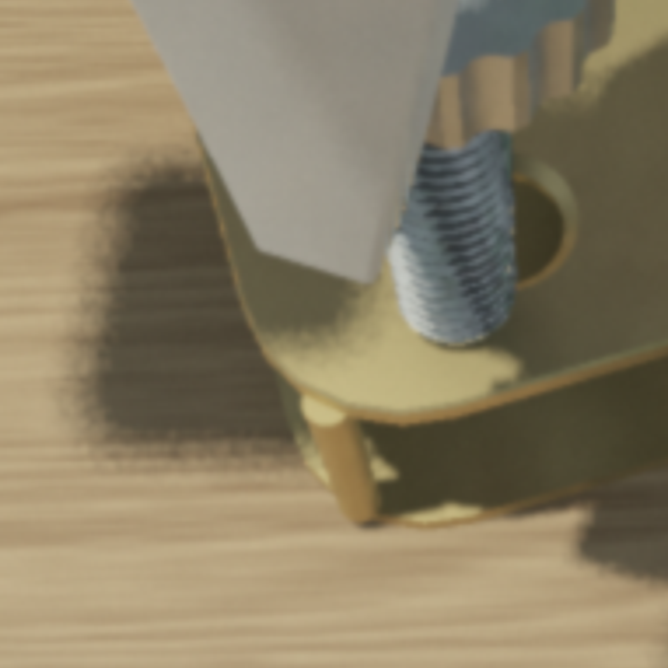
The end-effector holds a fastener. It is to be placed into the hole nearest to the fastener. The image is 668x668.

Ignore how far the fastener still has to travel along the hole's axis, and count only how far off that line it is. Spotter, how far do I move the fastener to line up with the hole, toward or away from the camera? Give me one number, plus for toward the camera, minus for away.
-8.6 mm
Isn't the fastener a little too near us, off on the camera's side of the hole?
Yes
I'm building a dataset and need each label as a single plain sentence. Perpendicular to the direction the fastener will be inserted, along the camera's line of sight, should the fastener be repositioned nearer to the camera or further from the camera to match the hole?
It should be repositioned further from the camera.
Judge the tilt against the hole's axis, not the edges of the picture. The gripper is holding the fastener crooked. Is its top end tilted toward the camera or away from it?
away
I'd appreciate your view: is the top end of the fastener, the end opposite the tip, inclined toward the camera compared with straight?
No
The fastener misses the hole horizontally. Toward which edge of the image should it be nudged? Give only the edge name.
right
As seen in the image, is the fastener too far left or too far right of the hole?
Too far left
